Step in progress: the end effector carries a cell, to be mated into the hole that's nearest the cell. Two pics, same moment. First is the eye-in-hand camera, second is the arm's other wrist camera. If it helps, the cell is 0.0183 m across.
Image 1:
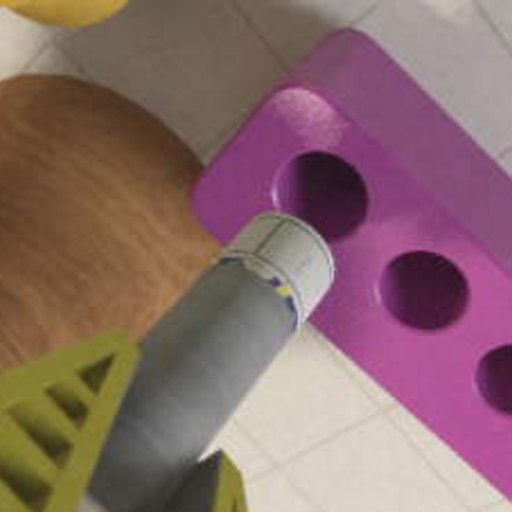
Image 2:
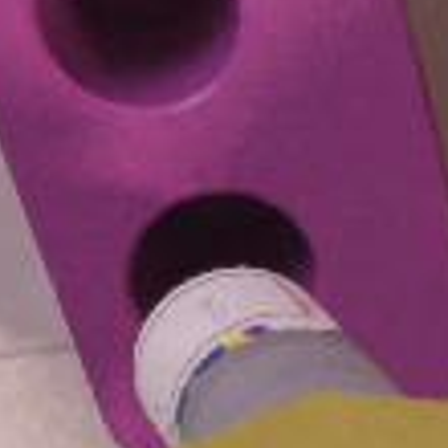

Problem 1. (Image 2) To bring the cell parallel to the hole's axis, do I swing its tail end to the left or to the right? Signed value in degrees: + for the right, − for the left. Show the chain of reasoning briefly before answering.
Tip at [233, 359]
10 mm back along its center line: [265, 399]
If it were straight, that would be at [240, 401]
The difference has a component of 24.9 px to the right
At about 11.7 px/mm, that's 24.9 / 11.7 = 2.1 mm
Its tail end leans asin(2.1 / 10) = 12° that way, so its tip points to the left
Final answer: -12
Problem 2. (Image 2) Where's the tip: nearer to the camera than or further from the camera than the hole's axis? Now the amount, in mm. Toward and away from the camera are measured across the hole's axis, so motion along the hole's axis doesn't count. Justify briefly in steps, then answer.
Image 2: tip at [233, 359], hole at [226, 282]
Image 1: tip at [289, 255], hole at [320, 197]
Let g be the gap along the axis, d the offset away from image 2's camera, and s the offset to the right in image 2
s ≈ -0.6 mm
In image 2 it looks 7.2 mm out along the axis: 0.34 g + 0.94 d = 7.2
In image 1 it looks 11.6 mm out along the axis: 0.49 g - 0.26 d + 0.83 s = 11.6
Solving: g = 24.1 mm, d = -1.1 mm
Final answer: nearer, 1.1 mm
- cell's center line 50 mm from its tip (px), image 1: [130, 444]
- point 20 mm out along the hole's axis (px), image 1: [289, 243]
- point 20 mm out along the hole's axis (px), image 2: [238, 353]
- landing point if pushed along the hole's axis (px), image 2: [219, 274]
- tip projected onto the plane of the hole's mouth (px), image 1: [325, 199]
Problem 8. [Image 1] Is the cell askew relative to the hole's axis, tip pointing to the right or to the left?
right
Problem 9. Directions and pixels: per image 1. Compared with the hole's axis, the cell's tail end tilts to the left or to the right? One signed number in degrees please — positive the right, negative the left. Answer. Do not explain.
-10
